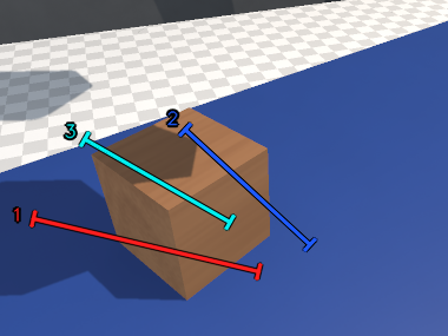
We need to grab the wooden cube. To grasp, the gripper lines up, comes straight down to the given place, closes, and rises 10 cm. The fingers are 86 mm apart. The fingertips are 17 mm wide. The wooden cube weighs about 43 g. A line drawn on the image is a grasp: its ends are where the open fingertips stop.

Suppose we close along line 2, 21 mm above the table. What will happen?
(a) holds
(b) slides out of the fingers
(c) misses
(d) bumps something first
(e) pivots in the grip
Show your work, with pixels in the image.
Open fingertips: (185, 129) and (310, 244)
Way in: clear.
The fingers overlap it by 20 mm from their tips.
Width at the pads: 42 mm
Once gripped, the pads press on it head-on.
Weight: about 43 g
Center of mass: (188, 198), 19 mm horizontally from the middle of where it's gripped
The pads can hold that.
Answer: a
